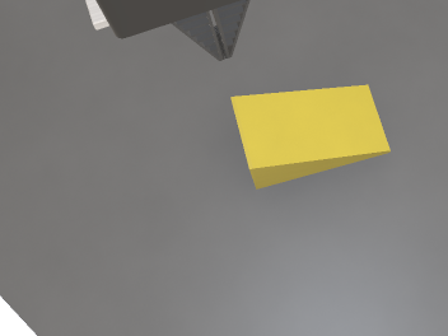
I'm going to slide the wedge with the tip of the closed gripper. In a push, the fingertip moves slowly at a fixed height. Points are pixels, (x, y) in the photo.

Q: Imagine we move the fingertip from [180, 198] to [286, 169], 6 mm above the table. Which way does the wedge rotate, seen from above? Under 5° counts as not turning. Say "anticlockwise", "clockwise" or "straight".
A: anticlockwise
